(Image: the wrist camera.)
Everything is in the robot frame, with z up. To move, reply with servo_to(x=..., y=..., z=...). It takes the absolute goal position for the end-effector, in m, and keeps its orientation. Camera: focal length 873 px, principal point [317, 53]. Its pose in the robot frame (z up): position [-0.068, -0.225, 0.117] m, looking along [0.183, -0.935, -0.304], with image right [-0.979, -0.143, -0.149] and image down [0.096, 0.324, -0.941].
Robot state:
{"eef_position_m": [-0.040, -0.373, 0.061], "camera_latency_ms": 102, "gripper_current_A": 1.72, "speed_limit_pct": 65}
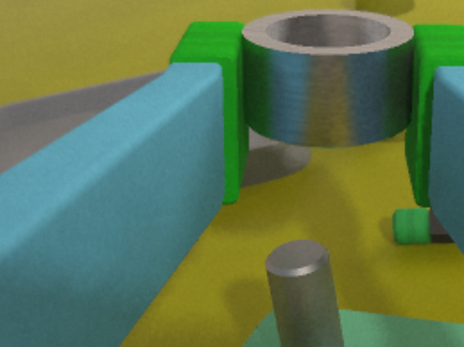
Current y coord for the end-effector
-0.373 m
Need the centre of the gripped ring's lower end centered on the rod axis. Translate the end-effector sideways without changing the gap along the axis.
servo_to(x=-0.034, y=-0.359, z=0.061)
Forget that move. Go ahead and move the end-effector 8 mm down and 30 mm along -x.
servo_to(x=-0.070, y=-0.373, z=0.053)
